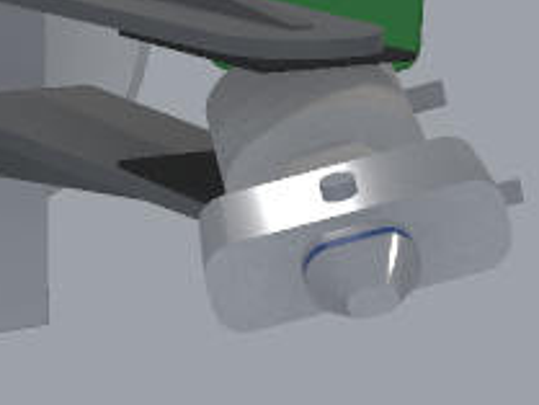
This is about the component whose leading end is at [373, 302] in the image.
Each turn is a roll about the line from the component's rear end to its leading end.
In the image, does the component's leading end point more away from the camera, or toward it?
toward

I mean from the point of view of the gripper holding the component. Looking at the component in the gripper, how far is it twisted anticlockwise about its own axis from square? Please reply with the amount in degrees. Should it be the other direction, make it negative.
-16.3

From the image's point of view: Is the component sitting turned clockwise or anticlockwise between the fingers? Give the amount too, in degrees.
anticlockwise, 16.3 deg
